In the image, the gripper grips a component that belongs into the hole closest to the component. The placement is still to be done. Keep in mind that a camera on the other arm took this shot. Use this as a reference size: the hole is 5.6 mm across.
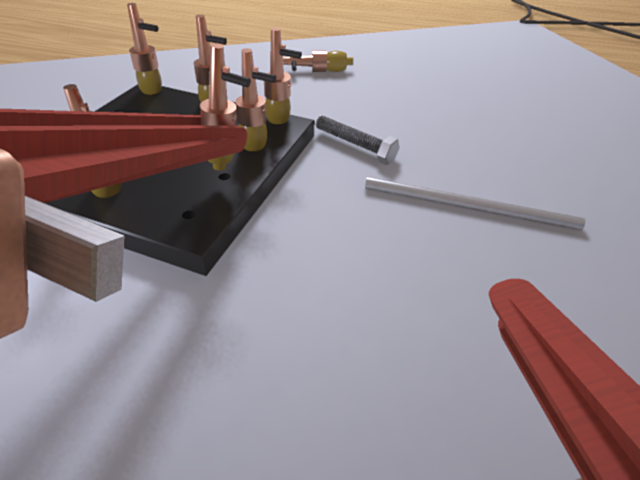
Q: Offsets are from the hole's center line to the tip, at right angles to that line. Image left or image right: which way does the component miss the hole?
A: Image left
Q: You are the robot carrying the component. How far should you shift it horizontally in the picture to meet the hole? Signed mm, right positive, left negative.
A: +1.6 mm
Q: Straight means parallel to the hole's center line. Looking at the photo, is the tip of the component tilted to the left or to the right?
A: To the left.
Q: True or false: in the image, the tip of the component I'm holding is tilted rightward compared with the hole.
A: False
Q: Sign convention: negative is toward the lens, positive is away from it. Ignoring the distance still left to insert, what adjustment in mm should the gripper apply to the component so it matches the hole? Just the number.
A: 4.0
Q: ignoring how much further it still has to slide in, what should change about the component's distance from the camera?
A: make it farther
